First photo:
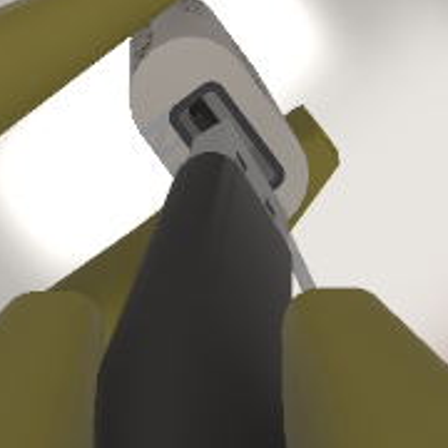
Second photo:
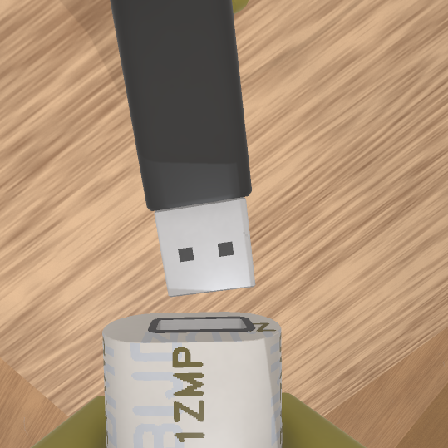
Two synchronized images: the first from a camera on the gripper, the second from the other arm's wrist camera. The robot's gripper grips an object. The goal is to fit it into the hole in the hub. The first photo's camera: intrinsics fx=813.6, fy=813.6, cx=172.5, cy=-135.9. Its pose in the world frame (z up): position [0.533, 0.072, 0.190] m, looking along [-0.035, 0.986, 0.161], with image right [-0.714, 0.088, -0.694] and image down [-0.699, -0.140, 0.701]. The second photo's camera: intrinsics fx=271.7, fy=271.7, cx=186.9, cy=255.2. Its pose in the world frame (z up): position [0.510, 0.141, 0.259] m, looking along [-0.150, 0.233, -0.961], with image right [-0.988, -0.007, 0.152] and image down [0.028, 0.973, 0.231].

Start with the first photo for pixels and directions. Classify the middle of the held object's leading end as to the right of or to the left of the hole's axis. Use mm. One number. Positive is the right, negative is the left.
0.4
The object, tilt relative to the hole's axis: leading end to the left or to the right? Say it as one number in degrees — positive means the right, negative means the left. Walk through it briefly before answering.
Leading end at (240, 175)
30 mm back along its center line: (214, 327)
If it were straight, that would be at (295, 338)
The difference has a component of 73.9 px to the left
At about 14.07 px/mm, that's 73.9 / 14.07 = 5.3 mm
Its rear end leans asin(5.3 / 30) = 10° that way, so its leading end points to the right
So: 10
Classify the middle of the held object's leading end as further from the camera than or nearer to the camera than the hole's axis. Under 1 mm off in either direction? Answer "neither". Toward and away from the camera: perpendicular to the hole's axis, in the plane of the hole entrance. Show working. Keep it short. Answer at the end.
The first photo: leading end at (240, 175), hole at (227, 146)
The second photo: leading end at (211, 287), hole at (200, 324)
Let g be the gap along the axis, d the offset away from the first photo's camera, and s the offset to the right in the first photo
s ≈ 0.4 mm
In the first photo it looks 3.3 mm out along the axis: 0.35 g + 0.94 d - 0.01 s = 3.3
In the second photo it looks 5.1 mm out along the axis: 0.96 g - 0.08 d + 0.28 s = 5.1
Solving: g = 5.3 mm, d = 1.5 mm
So: further
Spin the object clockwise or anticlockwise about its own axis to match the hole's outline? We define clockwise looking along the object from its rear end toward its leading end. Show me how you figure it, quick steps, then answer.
Across its leading end, its midline runs from (222, 185) to (258, 165)
Matched to the hole, that would run from (223, 187) to (257, 164)
So it's rolled about 4° clockwise
So: anticlockwise
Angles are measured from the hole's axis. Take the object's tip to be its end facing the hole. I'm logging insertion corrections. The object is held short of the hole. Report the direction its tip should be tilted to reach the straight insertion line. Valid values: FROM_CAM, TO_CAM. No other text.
TO_CAM
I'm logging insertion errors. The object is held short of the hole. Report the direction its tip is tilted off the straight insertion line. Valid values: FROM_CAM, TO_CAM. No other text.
FROM_CAM
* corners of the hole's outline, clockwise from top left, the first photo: (176, 115), (212, 88), (277, 176), (241, 203)
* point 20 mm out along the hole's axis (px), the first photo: (252, 223)
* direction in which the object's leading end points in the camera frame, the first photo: [0.14, 0.02, 0.99]
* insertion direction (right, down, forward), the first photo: [-0.05, 0.00, 1.00]
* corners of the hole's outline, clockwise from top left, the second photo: (159, 320), (240, 318), (247, 328), (155, 330)
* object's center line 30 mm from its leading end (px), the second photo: (178, 57)
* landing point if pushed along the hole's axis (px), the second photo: (211, 324)
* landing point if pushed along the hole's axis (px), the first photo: (234, 157)
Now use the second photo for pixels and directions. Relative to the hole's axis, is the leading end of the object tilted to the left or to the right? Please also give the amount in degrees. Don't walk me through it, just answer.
right, 7°
